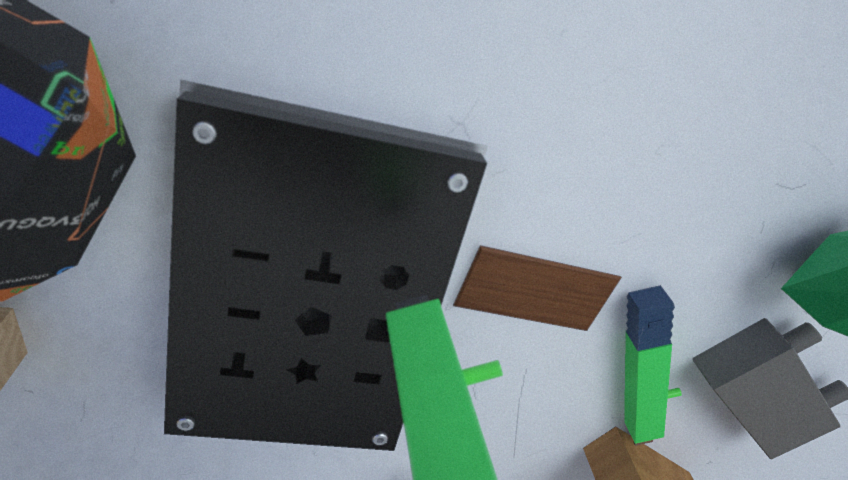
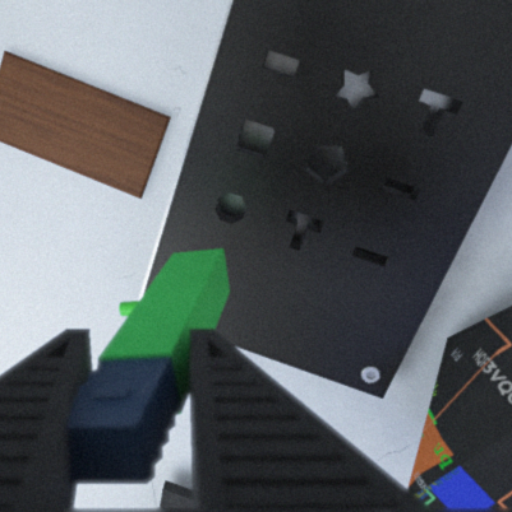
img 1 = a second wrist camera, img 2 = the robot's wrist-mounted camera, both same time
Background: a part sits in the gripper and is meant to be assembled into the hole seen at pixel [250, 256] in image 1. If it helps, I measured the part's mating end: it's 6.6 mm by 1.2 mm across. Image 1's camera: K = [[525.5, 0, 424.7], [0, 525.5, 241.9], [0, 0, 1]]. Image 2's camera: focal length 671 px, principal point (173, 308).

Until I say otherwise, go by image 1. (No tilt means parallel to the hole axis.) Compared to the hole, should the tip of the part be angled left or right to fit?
Right.

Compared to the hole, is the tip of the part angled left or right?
Left.

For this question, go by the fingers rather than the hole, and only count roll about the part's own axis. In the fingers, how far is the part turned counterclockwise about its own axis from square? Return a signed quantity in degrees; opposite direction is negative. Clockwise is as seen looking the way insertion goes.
9

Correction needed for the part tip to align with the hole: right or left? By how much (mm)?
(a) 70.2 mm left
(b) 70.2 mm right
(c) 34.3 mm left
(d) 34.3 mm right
c

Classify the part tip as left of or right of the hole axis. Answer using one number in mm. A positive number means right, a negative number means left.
34.3

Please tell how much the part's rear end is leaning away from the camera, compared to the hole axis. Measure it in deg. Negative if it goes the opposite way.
-1

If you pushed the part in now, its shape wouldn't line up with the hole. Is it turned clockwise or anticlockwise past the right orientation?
It's turned anticlockwise past it.
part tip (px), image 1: (411, 300)
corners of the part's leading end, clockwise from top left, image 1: (395, 302), (426, 294), (427, 298), (396, 307)
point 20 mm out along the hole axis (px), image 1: (233, 308)
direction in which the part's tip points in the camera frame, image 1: [-0.16, -0.47, 0.87]
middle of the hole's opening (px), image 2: (370, 256)
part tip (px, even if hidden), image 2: (208, 260)
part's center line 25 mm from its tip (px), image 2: (183, 305)
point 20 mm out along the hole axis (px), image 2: (380, 286)
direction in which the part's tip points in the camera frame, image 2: [0.22, -0.38, 0.90]
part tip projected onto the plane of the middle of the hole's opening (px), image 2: (218, 235)
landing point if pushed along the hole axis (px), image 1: (403, 253)
